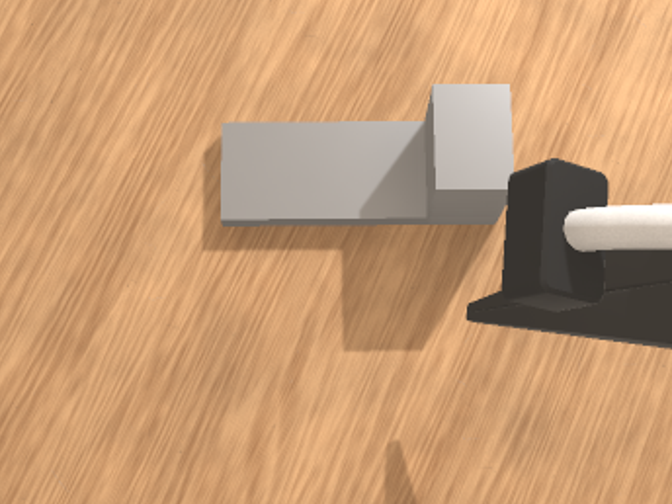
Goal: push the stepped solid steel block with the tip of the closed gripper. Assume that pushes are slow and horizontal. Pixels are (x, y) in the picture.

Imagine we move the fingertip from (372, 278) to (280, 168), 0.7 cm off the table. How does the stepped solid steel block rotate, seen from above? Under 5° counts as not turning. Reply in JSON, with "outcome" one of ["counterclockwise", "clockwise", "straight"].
{"outcome": "clockwise"}
